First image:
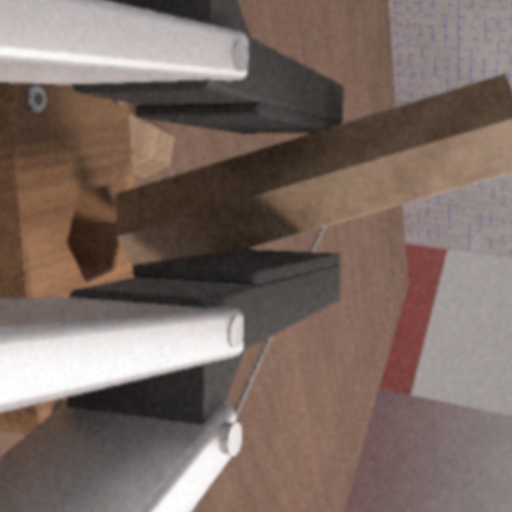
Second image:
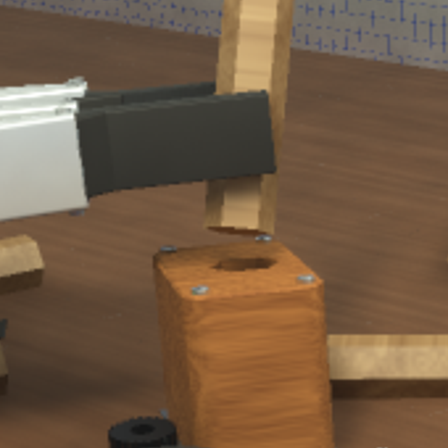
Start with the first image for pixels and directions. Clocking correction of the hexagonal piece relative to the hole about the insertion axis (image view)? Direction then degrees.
CCW 9 deg

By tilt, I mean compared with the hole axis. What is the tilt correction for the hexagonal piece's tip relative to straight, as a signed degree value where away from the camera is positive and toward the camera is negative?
+9°

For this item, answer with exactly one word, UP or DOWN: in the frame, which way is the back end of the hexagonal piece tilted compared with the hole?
UP

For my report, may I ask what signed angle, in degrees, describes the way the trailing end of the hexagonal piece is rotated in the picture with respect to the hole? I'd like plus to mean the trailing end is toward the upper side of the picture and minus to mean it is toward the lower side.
+18°
